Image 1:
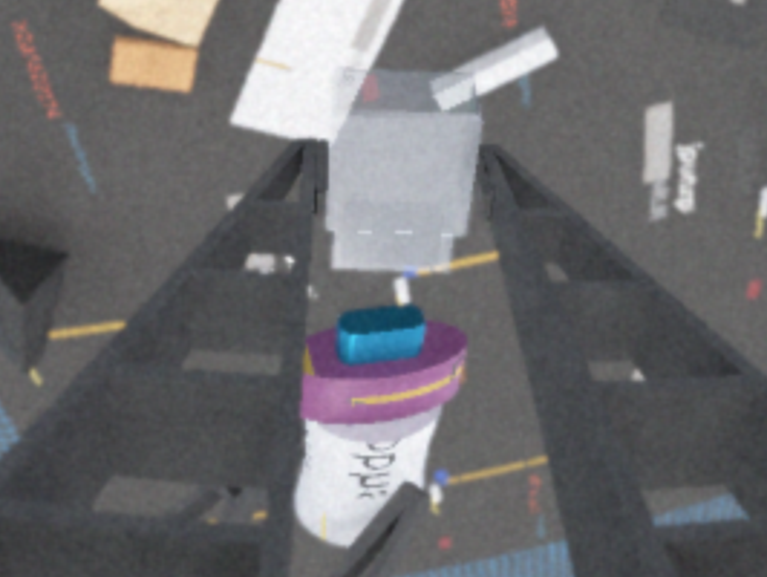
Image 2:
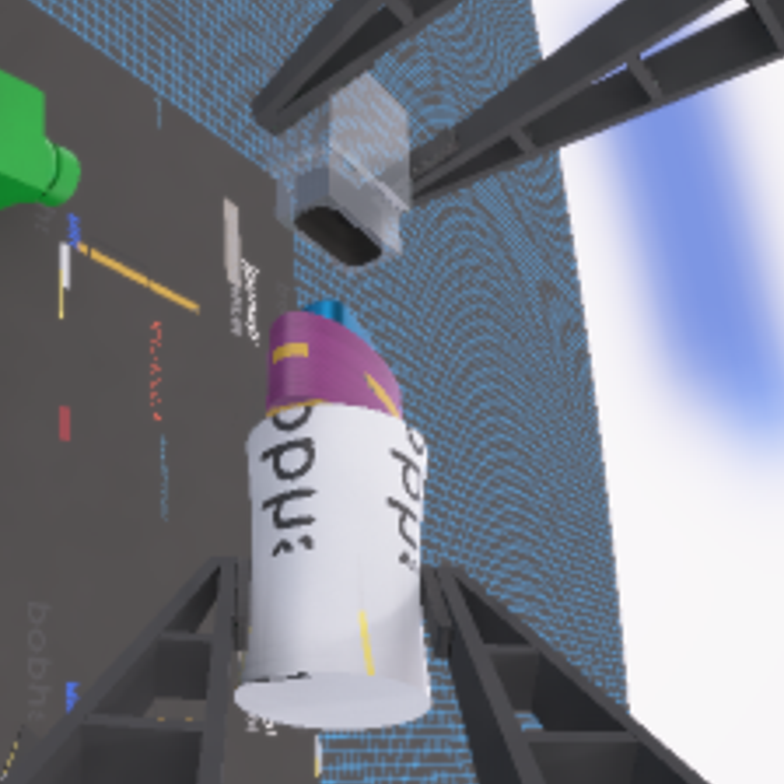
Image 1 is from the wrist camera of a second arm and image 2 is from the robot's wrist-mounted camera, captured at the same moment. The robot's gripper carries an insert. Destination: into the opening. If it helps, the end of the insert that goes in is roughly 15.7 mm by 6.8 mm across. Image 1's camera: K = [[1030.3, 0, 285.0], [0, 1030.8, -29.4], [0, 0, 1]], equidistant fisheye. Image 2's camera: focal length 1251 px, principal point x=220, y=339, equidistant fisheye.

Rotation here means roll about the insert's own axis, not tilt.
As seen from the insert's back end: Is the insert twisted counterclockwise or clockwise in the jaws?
counterclockwise
